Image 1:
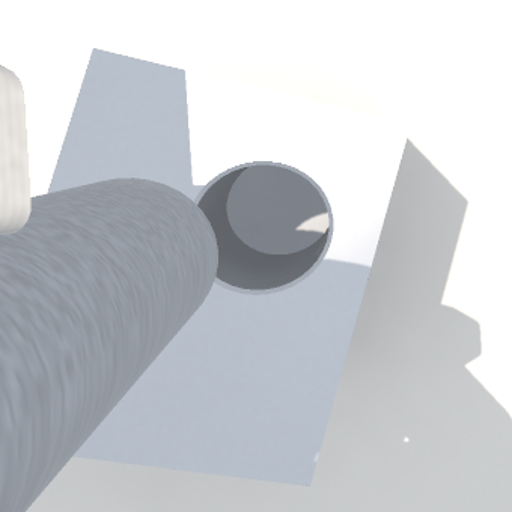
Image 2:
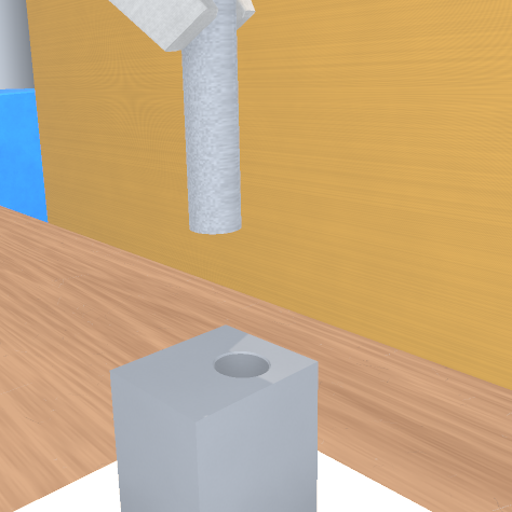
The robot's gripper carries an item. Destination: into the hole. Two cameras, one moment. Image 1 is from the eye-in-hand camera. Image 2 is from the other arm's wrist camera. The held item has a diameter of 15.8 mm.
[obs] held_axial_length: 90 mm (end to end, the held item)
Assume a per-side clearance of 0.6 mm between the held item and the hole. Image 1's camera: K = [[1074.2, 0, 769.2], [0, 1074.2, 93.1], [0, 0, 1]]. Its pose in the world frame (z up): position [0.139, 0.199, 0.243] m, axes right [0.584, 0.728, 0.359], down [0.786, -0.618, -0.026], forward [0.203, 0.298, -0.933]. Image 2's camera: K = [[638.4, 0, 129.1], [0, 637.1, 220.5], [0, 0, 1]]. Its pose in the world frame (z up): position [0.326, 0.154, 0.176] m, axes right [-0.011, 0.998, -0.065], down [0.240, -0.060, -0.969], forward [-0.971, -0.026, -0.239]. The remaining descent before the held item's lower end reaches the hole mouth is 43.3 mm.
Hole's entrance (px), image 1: (261, 227)
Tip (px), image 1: (125, 261)
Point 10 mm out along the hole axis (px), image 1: (255, 234)
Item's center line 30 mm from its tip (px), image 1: (38, 313)
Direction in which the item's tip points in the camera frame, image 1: [-0.36, 0.03, 0.93]
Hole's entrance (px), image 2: (241, 364)
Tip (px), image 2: (215, 227)
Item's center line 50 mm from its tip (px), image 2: (209, 60)
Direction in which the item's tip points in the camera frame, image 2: [0.06, 0.97, 0.24]
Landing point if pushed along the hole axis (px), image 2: (219, 356)
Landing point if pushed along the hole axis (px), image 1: (190, 222)
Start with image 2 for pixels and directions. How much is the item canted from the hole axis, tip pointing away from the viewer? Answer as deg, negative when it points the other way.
0
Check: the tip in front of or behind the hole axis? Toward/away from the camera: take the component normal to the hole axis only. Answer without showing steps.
Behind
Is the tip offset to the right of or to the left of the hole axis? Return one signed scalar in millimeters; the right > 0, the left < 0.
-7
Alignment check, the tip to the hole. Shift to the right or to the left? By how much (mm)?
Right, 7 mm
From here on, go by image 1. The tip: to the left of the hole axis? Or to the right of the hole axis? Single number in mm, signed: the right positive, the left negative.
-9
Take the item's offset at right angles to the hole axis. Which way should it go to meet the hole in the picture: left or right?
Right
